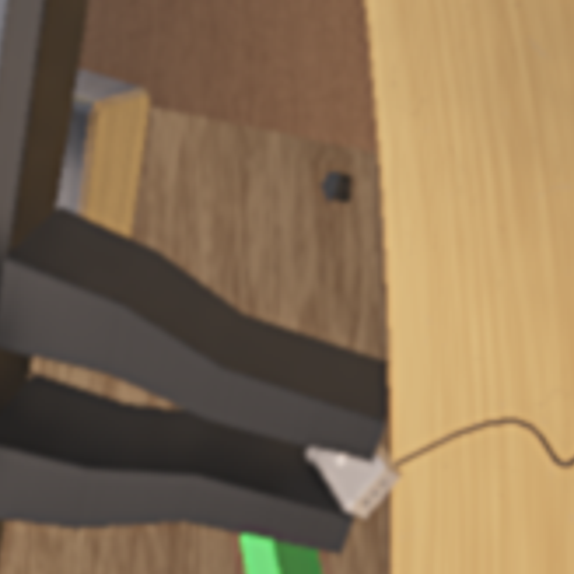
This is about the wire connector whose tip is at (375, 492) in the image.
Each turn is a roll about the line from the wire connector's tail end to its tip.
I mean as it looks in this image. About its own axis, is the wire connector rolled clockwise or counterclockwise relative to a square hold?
clockwise

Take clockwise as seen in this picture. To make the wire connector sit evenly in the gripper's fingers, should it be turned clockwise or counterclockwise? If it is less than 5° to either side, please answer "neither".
counterclockwise

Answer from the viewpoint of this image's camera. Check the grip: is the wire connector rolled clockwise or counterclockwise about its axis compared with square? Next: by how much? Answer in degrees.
clockwise, 26°
